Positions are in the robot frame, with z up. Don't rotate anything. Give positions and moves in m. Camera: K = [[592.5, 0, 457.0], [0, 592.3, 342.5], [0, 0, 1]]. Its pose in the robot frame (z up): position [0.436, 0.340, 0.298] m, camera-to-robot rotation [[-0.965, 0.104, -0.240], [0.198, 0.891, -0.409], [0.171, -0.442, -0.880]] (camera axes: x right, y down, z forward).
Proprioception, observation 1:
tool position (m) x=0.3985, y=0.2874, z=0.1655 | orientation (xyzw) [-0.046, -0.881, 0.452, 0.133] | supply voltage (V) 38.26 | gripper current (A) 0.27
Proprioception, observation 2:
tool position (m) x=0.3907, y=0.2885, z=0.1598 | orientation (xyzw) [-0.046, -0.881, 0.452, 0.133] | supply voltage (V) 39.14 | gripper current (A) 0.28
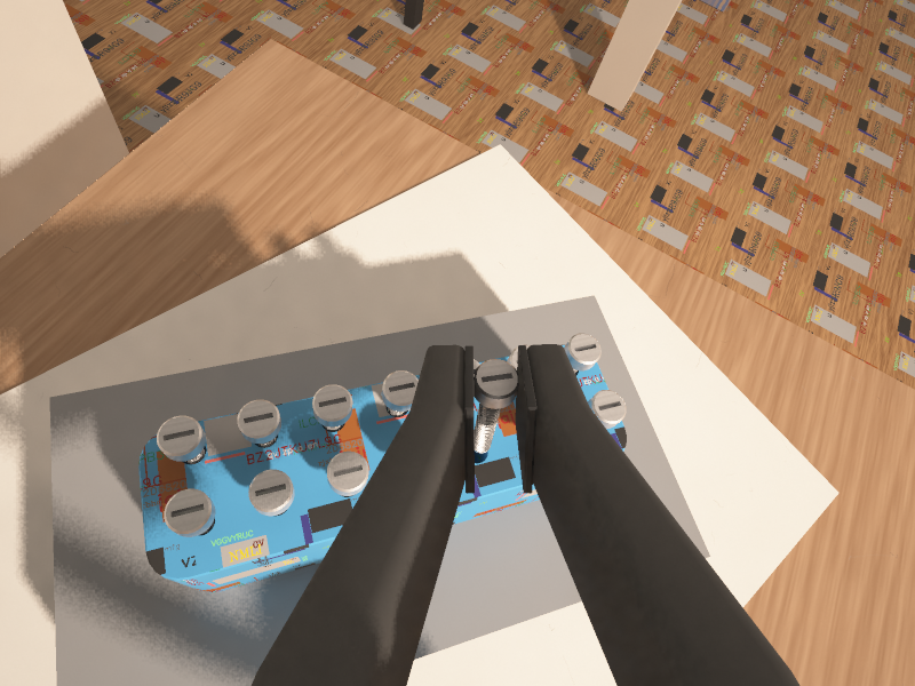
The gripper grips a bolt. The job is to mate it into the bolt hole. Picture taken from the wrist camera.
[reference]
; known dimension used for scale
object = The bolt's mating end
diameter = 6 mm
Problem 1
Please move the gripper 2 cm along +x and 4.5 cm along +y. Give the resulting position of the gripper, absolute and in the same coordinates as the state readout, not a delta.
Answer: x=0.4107, y=0.3335, z=0.1598
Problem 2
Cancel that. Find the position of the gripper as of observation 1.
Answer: x=0.3985, y=0.2874, z=0.1655
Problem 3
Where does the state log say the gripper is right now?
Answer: x=0.3907, y=0.2885, z=0.1598
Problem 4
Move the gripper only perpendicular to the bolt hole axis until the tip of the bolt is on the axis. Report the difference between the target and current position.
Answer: x=-0.0007, y=-0.0004, z=0.0000
